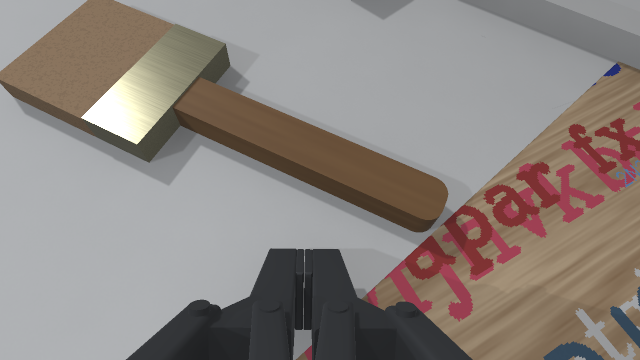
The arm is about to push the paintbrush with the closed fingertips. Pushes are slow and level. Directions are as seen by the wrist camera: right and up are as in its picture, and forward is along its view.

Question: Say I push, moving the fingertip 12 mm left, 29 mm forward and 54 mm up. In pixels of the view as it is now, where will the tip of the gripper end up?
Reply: (277, 122)

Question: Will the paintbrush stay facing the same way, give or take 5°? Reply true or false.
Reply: false
